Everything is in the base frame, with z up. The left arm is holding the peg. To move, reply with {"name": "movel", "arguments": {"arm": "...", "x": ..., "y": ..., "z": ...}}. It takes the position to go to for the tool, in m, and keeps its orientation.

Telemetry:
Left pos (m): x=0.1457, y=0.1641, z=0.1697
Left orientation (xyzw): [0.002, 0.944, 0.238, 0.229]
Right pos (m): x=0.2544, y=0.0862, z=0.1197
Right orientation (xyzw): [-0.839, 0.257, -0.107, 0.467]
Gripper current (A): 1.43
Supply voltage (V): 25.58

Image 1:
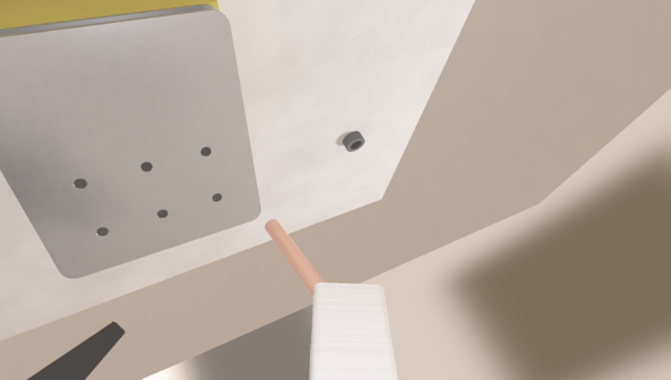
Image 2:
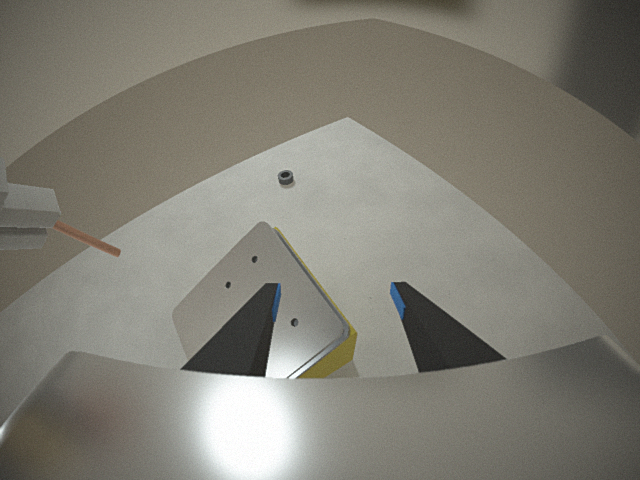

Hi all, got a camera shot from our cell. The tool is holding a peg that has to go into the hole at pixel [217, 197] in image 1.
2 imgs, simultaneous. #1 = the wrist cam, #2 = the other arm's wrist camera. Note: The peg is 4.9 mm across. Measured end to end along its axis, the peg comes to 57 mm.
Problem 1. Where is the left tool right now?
x=0.1457, y=0.1641, z=0.1697
